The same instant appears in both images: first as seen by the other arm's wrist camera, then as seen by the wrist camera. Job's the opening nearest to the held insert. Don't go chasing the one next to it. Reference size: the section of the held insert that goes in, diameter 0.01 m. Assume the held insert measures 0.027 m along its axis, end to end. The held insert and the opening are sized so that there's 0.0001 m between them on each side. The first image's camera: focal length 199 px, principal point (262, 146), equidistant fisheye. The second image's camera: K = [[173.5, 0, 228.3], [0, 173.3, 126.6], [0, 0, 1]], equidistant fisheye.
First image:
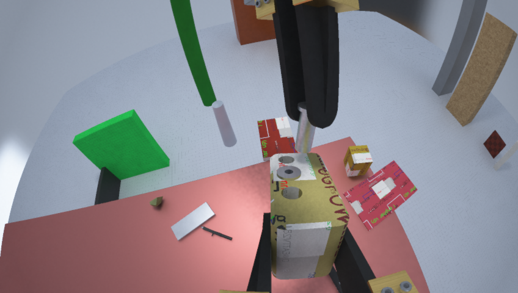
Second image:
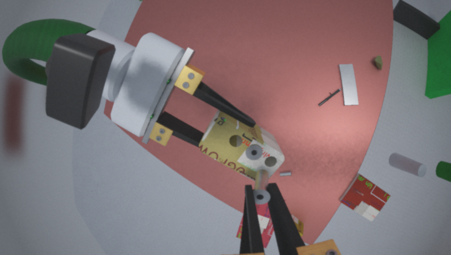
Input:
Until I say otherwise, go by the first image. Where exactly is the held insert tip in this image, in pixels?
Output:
(302, 148)
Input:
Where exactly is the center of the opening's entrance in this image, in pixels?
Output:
(286, 159)
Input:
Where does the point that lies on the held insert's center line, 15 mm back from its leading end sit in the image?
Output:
(306, 126)
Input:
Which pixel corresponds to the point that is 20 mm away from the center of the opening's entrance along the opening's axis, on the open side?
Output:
(286, 129)
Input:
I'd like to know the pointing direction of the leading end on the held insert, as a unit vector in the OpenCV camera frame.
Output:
[-0.05, 0.84, 0.54]
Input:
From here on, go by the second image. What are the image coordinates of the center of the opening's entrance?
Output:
(270, 161)
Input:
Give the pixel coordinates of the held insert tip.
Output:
(262, 174)
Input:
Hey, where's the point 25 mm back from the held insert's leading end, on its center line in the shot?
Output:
(260, 195)
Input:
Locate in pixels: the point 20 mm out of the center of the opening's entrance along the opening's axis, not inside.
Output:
(275, 175)
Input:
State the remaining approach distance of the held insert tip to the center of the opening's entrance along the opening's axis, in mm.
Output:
8.8 mm
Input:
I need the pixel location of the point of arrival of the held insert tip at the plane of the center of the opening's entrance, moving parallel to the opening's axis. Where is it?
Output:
(260, 168)
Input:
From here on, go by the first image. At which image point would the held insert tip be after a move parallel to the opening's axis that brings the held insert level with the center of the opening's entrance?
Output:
(302, 161)
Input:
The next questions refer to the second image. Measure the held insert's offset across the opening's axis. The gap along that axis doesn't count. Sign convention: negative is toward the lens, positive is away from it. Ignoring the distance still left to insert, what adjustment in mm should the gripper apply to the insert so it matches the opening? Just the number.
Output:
-3.8
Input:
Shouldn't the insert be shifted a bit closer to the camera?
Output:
Yes
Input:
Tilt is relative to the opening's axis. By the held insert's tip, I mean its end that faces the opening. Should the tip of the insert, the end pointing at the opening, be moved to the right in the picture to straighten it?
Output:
No
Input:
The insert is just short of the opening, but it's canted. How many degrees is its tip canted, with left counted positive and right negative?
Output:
-9.6°
